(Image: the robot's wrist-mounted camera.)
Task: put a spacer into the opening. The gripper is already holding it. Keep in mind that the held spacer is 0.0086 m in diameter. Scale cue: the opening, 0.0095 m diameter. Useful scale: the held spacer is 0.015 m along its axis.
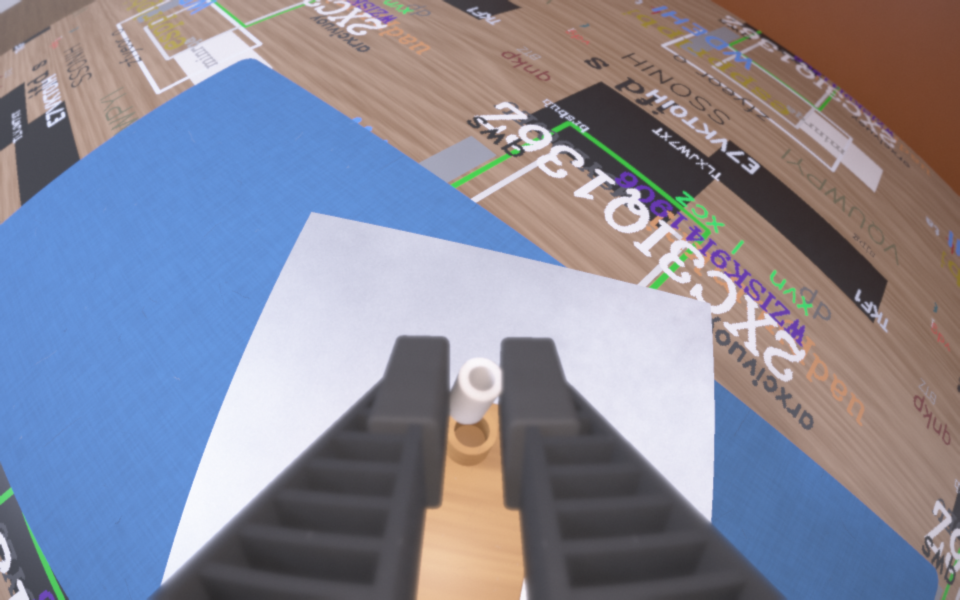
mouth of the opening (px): [472, 430]
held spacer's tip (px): [466, 404]
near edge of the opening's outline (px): [467, 446]
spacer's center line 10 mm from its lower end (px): [476, 388]
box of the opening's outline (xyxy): [454, 413, 489, 447]
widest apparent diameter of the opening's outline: 36 px
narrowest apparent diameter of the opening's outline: 34 px
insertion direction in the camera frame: [-0.10, 0.52, 0.85]
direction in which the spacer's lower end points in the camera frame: [-0.21, 0.51, 0.84]
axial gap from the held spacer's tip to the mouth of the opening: 28.0 mm
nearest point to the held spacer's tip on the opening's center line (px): [483, 393]
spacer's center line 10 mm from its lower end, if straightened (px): [470, 387]
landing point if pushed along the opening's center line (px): [458, 439]

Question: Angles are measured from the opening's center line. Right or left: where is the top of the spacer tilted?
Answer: right

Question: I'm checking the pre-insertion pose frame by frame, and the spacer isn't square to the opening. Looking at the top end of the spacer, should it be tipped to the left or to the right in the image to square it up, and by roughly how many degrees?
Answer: To the left, about 6°

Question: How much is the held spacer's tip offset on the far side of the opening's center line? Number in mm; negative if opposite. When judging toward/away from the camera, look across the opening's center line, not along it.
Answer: -3.6

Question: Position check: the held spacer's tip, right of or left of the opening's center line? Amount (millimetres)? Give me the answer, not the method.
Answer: 2.9 mm left
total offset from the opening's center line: 4.6 mm
